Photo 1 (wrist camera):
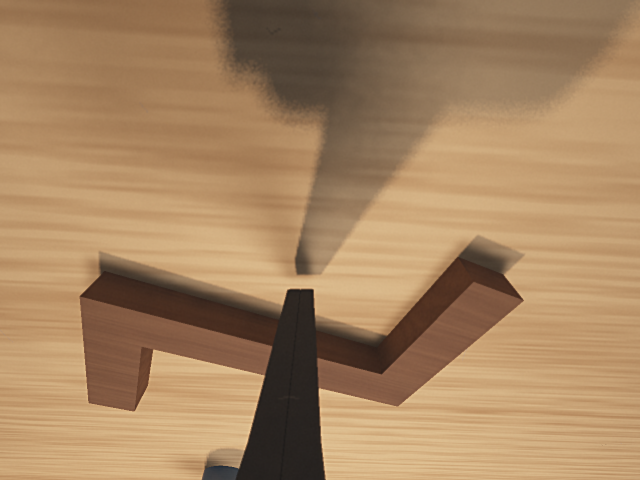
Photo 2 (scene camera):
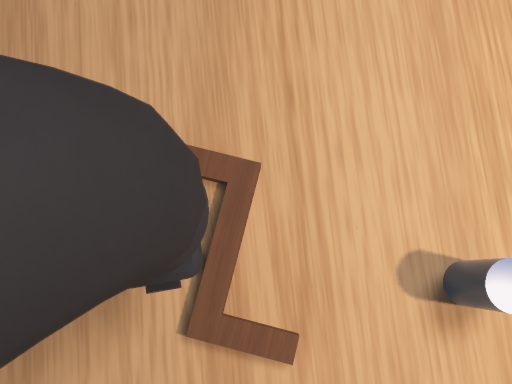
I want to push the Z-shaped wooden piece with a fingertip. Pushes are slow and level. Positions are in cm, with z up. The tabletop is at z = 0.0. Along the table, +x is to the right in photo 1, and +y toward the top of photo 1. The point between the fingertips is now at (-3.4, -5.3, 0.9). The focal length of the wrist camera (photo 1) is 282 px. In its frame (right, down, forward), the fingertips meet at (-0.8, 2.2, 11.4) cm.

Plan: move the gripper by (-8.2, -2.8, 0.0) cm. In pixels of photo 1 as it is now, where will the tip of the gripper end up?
(127, 336)

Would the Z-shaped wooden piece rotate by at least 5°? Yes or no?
Yes
